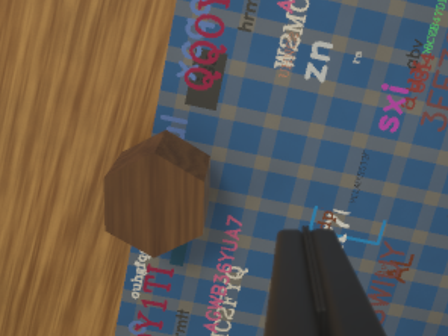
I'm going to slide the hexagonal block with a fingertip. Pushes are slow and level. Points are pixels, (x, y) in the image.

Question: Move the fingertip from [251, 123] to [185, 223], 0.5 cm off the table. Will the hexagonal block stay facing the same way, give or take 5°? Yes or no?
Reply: No
